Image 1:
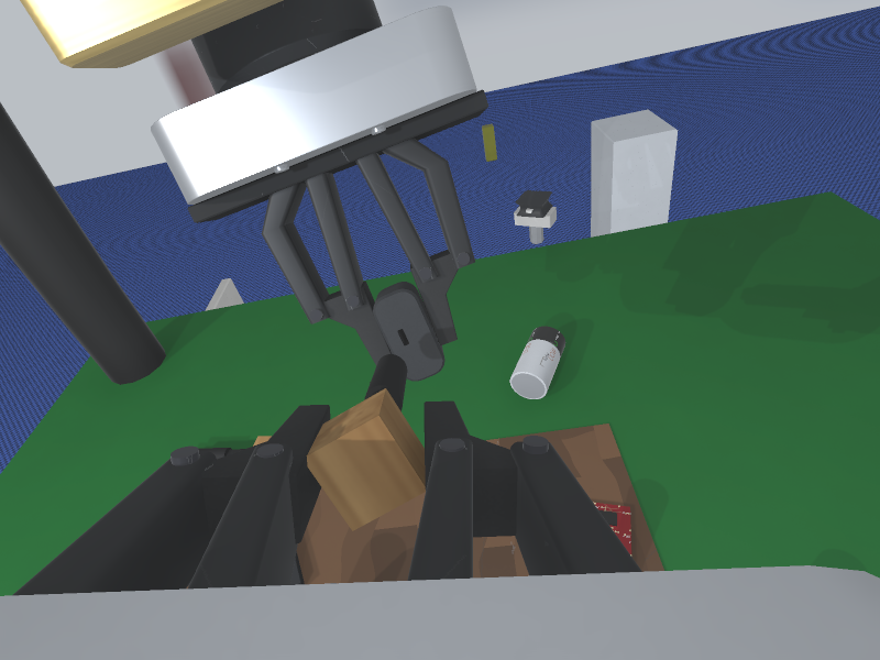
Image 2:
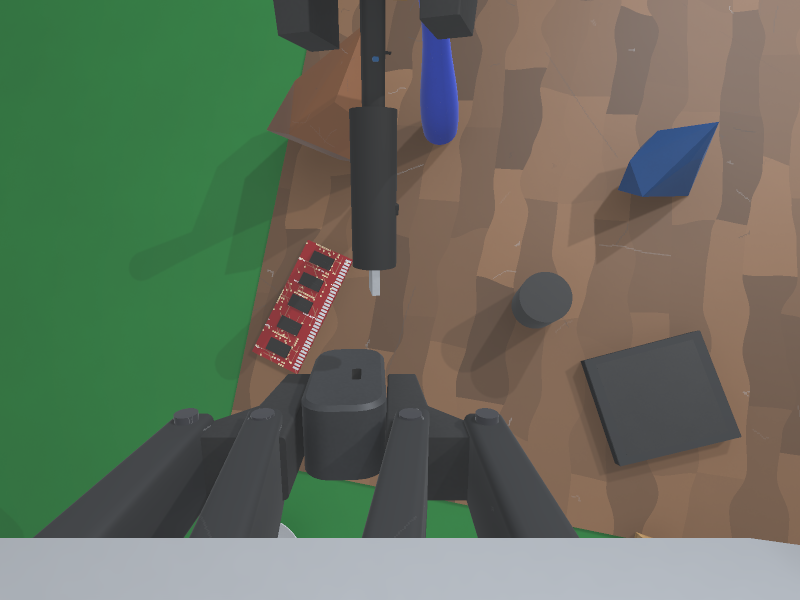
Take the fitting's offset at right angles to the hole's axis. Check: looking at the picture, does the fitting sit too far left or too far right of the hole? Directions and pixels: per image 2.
Too far right
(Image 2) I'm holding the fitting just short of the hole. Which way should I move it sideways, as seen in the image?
Left.
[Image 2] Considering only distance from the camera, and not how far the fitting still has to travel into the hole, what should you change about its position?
Move it closer to the camera
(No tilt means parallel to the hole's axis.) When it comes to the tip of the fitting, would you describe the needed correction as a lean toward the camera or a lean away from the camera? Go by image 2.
Toward
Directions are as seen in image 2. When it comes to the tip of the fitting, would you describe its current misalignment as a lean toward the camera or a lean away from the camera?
Away
